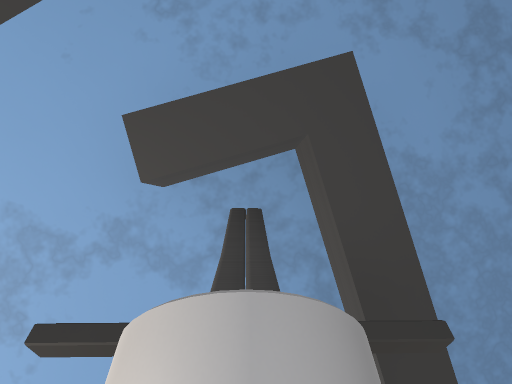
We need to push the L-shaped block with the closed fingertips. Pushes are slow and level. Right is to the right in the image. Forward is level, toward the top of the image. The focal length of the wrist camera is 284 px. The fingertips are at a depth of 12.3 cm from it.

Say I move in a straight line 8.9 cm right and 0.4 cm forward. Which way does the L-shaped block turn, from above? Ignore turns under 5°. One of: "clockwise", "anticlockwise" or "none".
anticlockwise

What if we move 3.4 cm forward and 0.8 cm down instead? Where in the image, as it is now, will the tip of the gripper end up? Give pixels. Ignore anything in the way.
(246, 139)

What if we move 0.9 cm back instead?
(246, 233)

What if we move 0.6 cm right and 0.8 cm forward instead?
(259, 193)
